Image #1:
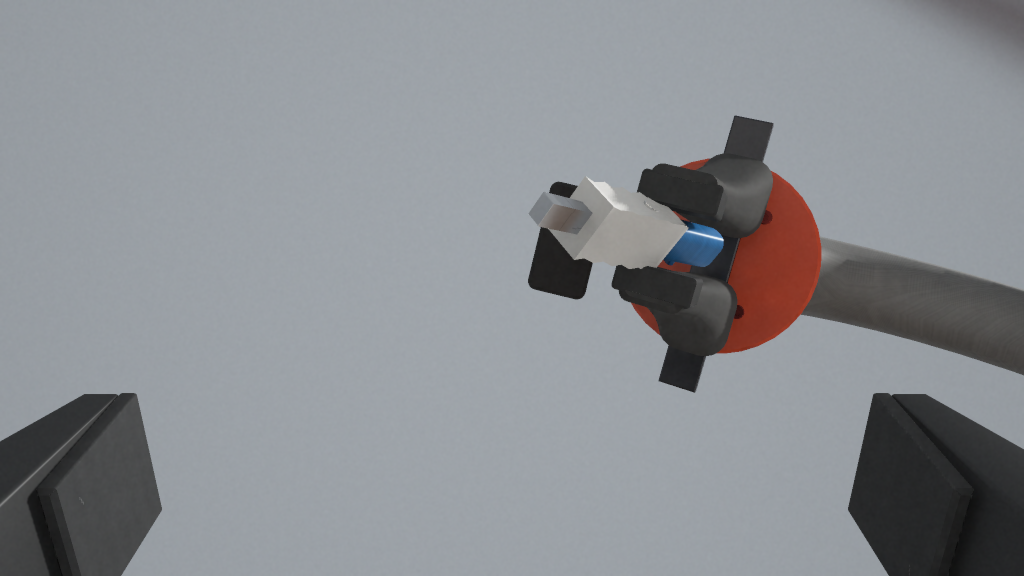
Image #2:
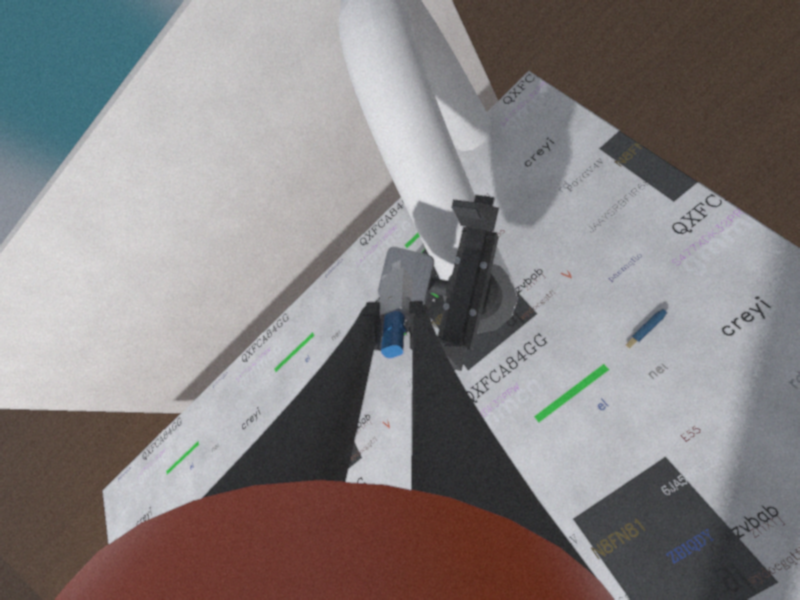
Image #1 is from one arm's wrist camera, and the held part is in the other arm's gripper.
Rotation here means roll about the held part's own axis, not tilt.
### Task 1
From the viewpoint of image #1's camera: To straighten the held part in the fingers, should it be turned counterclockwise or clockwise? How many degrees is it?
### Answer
counterclockwise, 27.8°

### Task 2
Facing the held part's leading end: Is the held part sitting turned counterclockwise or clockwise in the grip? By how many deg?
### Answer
clockwise, 27.8°

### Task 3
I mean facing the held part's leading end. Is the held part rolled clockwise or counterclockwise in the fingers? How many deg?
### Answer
clockwise, 27.8°

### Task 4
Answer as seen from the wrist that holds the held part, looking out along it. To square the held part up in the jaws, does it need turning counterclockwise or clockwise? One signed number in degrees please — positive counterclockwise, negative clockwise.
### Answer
-27.8
